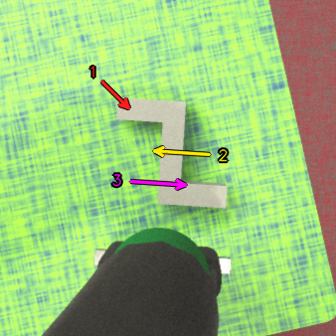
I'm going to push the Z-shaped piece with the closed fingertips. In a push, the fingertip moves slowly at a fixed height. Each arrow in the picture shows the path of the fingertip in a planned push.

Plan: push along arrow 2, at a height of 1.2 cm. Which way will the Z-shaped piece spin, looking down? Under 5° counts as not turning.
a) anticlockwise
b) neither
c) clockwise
b
